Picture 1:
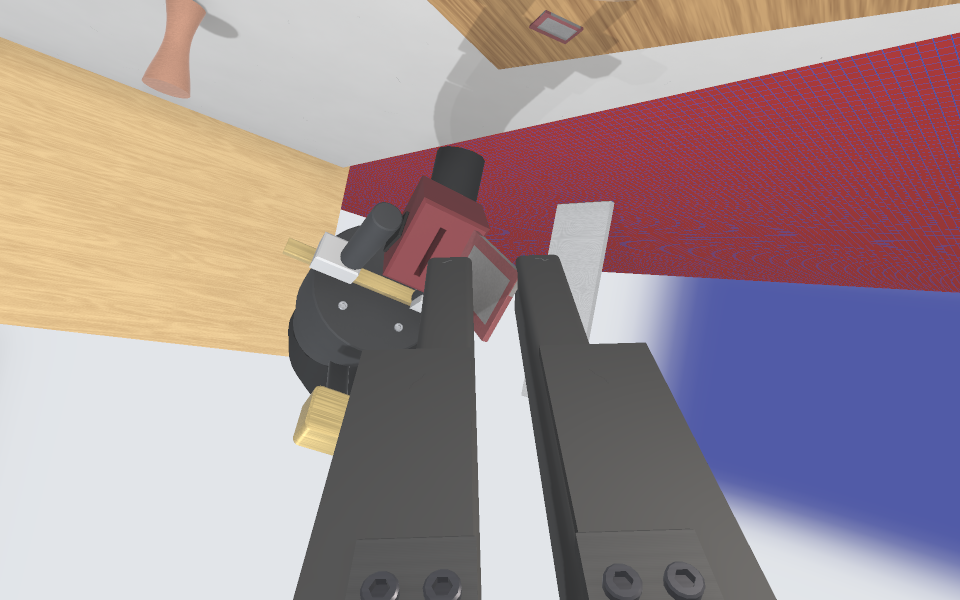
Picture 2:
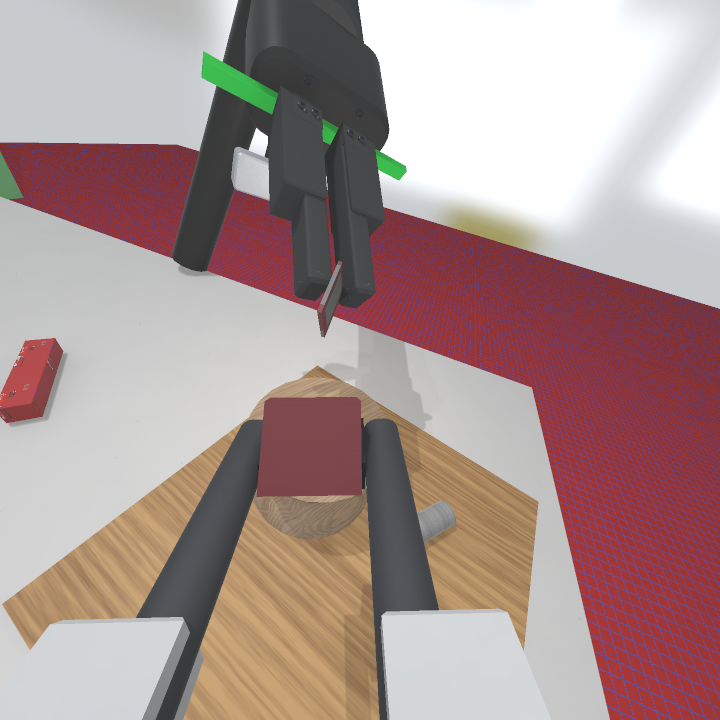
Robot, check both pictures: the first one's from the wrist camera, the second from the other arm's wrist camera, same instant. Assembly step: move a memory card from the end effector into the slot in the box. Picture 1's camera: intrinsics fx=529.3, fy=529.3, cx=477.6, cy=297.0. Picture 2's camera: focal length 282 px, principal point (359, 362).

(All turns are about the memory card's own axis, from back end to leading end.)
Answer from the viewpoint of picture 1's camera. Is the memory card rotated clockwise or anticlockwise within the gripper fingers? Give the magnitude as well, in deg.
Clockwise, 31°
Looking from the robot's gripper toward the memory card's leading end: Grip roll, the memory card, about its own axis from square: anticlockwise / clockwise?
Clockwise
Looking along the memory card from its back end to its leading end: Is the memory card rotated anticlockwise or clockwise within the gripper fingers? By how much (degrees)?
Clockwise, 31°
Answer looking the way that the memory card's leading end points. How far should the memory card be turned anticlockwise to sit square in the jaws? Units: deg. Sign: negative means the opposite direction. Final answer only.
31
